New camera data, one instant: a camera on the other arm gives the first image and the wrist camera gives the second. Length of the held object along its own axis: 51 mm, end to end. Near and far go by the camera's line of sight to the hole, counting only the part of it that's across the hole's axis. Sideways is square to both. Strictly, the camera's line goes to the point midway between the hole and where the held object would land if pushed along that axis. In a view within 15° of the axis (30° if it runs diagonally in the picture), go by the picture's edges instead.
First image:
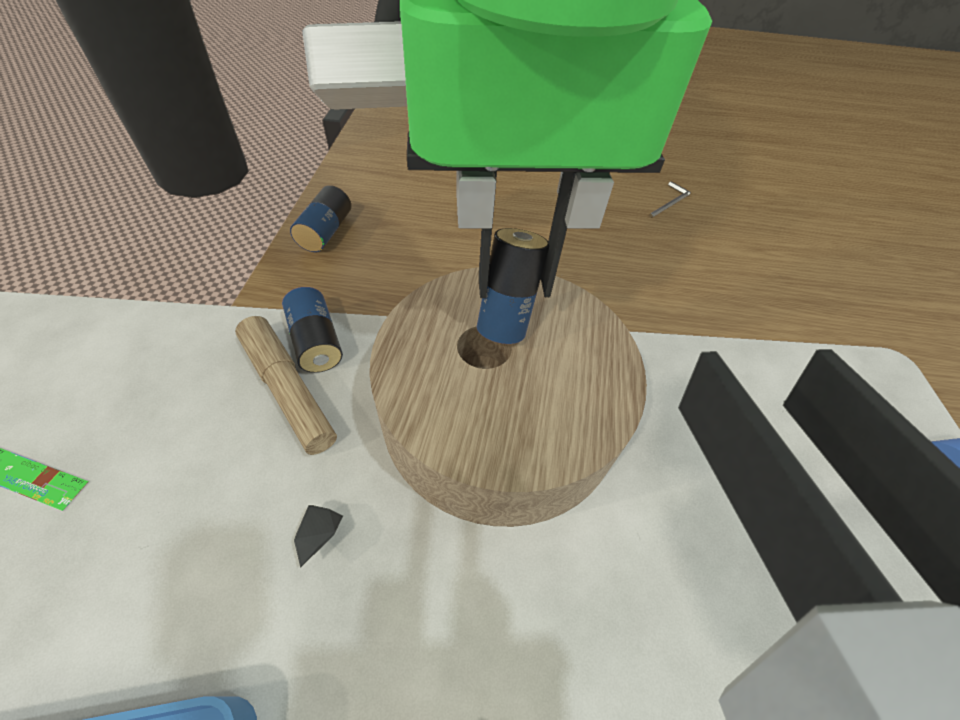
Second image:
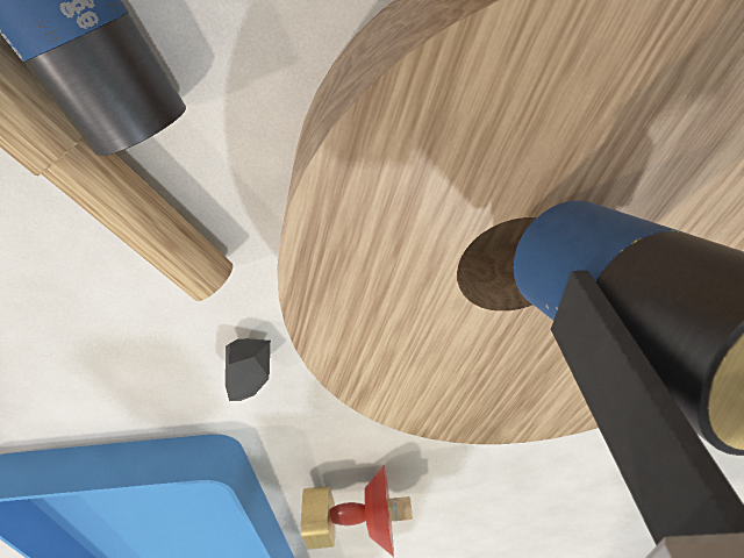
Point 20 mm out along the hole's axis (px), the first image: (486, 320)

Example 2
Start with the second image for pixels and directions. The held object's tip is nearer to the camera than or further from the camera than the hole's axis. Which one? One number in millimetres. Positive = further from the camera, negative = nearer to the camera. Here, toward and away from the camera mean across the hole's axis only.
-0.4
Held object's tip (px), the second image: (566, 256)
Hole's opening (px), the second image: (515, 268)
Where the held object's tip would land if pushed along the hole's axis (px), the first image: (500, 336)
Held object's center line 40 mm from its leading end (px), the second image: (721, 340)

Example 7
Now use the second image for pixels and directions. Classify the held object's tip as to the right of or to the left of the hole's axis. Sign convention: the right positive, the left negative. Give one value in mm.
11.0

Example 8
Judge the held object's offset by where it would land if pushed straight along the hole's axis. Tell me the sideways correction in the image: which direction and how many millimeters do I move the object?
Left, 11.0 mm
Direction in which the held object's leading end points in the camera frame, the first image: [-0.17, 0.81, 0.56]
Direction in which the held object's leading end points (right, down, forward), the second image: [-0.20, -0.35, 0.92]
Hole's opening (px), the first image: (484, 346)
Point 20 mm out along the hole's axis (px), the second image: (543, 326)
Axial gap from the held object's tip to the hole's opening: 4.8 mm
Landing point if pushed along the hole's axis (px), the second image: (558, 244)
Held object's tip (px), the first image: (501, 330)

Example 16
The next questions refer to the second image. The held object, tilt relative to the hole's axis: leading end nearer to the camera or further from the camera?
Further

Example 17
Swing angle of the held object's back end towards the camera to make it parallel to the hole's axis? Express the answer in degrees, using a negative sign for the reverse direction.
-10.3

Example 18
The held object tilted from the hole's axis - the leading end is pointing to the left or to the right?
Left

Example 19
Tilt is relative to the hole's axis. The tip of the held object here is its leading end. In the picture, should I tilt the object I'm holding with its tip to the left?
No
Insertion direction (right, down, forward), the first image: [-0.05, 0.60, 0.80]
